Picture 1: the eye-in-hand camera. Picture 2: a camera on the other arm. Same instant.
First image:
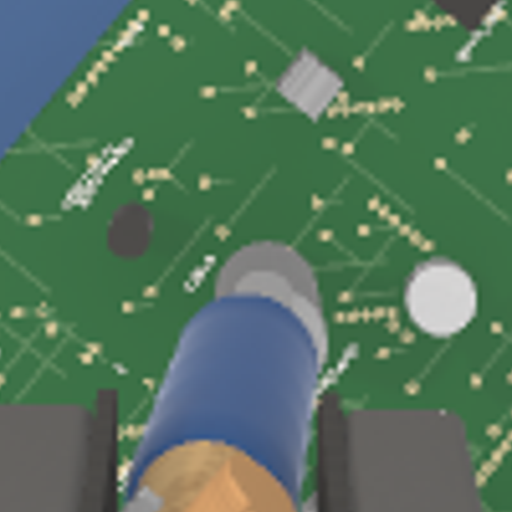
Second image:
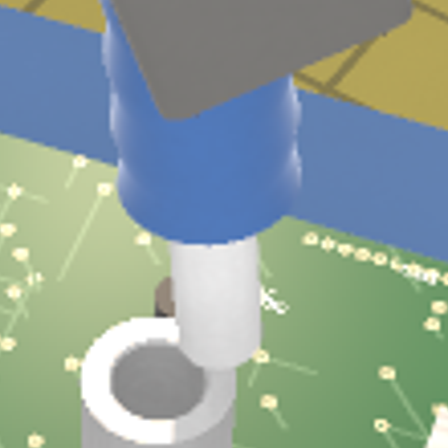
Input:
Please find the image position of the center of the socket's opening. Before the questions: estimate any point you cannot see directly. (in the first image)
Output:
[270, 344]

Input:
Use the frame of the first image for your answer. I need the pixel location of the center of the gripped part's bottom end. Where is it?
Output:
[264, 300]

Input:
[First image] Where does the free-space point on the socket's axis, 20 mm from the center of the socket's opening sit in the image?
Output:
[277, 431]

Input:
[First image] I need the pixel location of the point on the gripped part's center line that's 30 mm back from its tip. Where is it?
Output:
[223, 452]

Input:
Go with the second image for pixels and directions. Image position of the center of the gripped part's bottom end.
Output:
[219, 339]

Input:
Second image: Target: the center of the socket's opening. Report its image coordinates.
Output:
[158, 379]

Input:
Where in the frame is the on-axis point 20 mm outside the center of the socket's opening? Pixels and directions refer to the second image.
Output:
[165, 179]

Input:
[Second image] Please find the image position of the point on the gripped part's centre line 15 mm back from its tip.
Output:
[208, 174]

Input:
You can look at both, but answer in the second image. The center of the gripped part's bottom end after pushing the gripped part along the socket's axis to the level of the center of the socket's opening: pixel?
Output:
[218, 354]

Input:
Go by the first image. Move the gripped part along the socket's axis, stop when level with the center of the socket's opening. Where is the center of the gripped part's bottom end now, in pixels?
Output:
[263, 294]

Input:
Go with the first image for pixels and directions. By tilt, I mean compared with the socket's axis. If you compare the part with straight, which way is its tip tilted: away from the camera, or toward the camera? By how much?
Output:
Toward the camera, 2.2 degrees

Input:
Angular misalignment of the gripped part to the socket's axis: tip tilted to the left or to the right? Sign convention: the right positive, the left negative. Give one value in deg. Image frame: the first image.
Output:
6.7

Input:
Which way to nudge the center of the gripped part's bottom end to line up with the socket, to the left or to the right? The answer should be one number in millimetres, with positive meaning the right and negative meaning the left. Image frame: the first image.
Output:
0.3

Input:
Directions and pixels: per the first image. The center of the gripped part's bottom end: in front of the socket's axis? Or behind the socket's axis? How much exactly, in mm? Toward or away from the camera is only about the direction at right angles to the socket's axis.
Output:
In front, 4.4 mm

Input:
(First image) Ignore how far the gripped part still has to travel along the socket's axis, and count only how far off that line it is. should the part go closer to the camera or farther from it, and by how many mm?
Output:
farther from the camera, 4.4 mm
